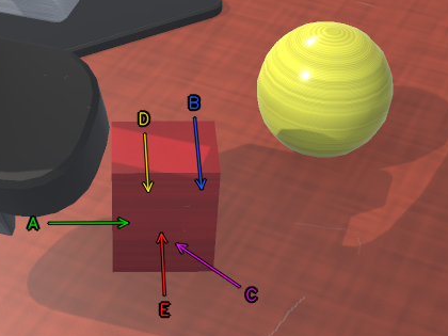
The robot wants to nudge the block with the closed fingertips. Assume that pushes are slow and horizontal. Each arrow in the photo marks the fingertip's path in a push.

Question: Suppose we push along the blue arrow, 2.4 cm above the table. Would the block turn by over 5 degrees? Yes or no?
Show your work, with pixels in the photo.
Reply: The push goes from (194, 117) to (201, 188).
In the photo, it goes mostly down.
The center of mass is at (163, 197). Projected to the push's height, it's at (162, 205).
The push's line passes right of the center of mass.
Pushing down, right of the center of mass, turns it clockwise.
Answer: Yes
